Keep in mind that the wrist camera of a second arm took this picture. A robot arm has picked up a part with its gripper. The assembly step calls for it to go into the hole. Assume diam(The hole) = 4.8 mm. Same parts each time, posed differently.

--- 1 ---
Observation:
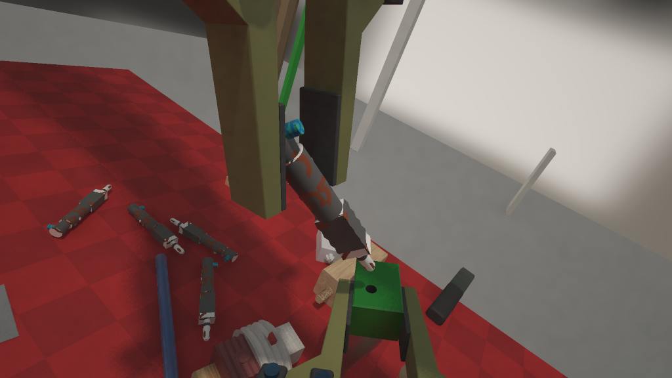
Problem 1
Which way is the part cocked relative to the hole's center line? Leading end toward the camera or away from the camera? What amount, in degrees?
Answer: away, 23°

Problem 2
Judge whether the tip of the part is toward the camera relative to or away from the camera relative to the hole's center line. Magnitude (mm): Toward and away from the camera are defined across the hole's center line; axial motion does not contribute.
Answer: toward, 1.9 mm
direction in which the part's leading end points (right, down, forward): [0.43, 0.65, 0.63]

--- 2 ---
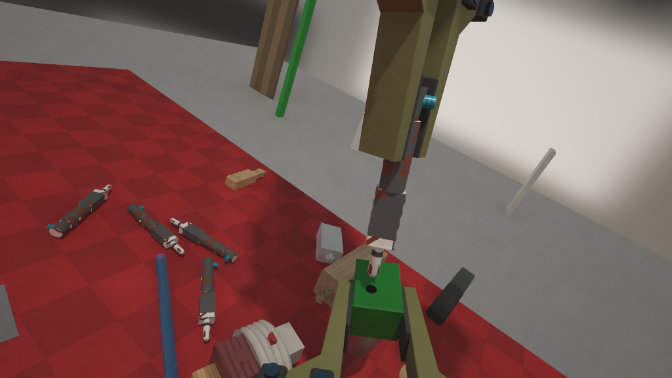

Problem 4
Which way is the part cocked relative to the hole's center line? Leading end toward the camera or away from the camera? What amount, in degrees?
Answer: toward, 8°

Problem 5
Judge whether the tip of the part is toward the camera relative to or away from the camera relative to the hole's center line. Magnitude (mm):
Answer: toward, 1.1 mm
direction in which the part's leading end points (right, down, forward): [-0.15, 0.93, 0.33]

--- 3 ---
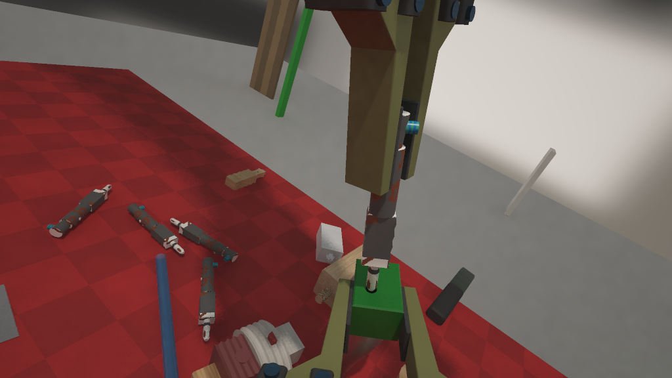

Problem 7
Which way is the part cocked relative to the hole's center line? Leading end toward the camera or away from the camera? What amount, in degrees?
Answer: 0°

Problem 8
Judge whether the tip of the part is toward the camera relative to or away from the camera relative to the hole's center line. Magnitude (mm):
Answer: 0.0 mm
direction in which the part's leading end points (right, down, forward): [-0.05, 0.89, 0.45]

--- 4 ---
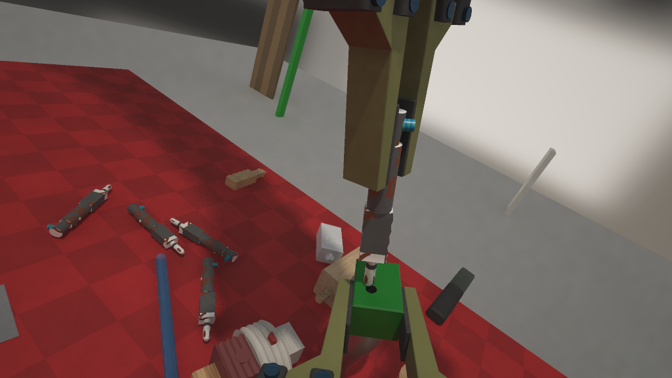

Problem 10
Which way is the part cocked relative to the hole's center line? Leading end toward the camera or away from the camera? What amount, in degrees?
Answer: 0°

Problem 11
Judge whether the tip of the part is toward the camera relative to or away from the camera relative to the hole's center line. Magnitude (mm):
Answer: away, 2.5 mm
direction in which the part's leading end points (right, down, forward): [-0.06, 0.89, 0.45]
